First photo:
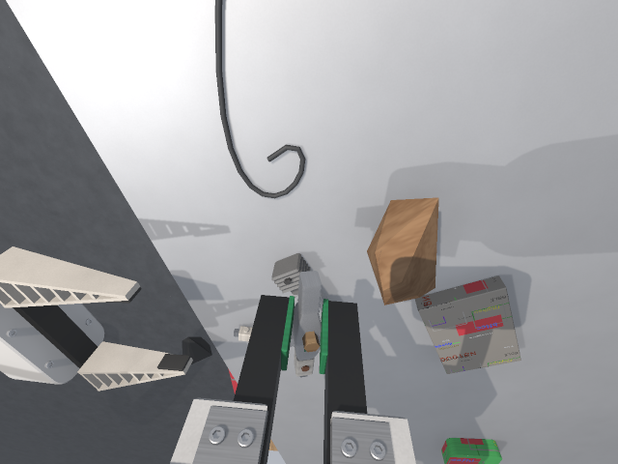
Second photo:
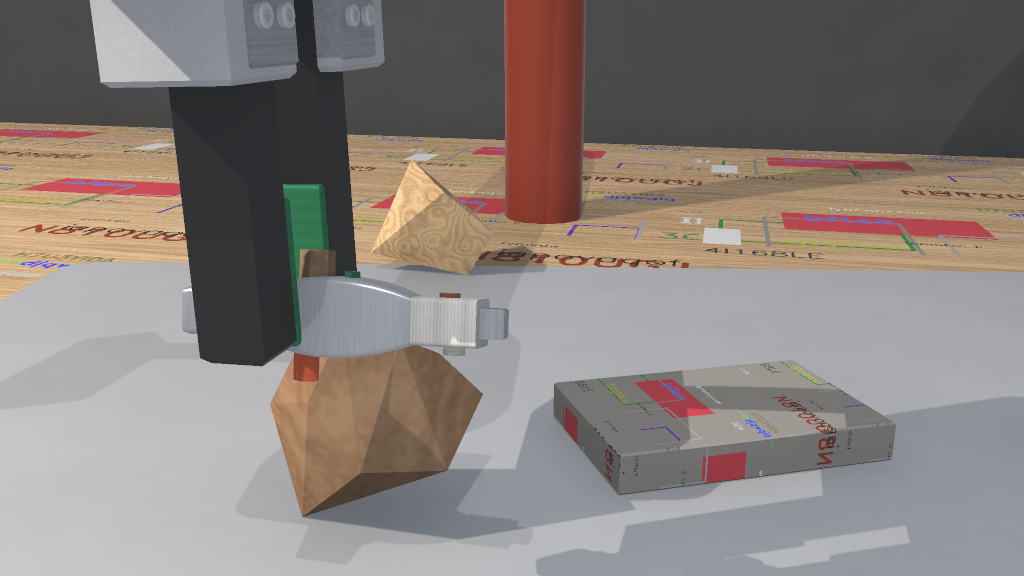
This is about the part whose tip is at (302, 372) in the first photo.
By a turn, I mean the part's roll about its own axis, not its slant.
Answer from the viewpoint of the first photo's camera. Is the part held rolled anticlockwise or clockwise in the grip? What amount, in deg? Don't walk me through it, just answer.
anticlockwise, 14 degrees
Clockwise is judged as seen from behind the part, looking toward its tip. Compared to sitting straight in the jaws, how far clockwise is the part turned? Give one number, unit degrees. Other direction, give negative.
-14
